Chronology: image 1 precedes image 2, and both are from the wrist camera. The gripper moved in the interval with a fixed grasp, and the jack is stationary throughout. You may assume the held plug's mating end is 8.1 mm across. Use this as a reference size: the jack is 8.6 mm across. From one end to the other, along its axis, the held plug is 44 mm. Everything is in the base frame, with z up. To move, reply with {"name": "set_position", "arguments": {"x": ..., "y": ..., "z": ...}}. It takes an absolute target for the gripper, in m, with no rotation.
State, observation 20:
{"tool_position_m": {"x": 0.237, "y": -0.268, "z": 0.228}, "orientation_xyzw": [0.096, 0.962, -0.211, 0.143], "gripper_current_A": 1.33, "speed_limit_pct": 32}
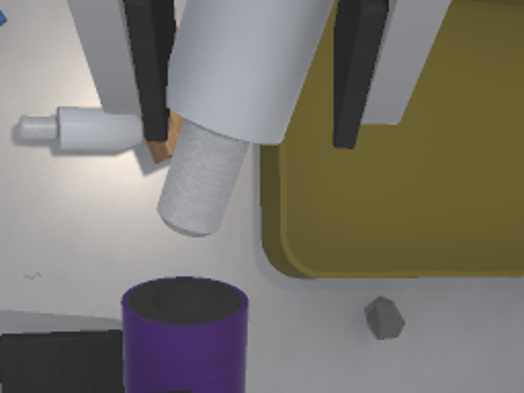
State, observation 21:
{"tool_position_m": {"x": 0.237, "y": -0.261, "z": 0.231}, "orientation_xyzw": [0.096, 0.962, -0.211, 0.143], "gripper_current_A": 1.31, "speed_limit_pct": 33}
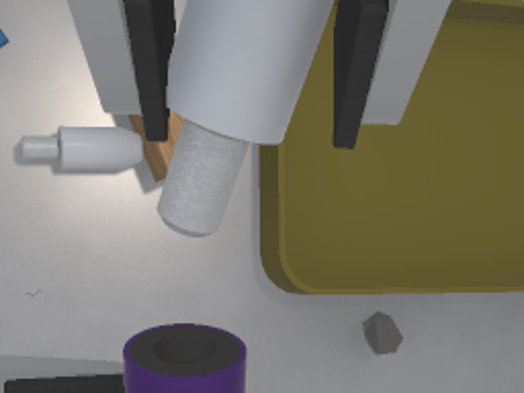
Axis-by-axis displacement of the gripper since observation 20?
{"x": 0.000, "y": 0.007, "z": 0.003}
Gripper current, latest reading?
1.31 A
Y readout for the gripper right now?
-0.261
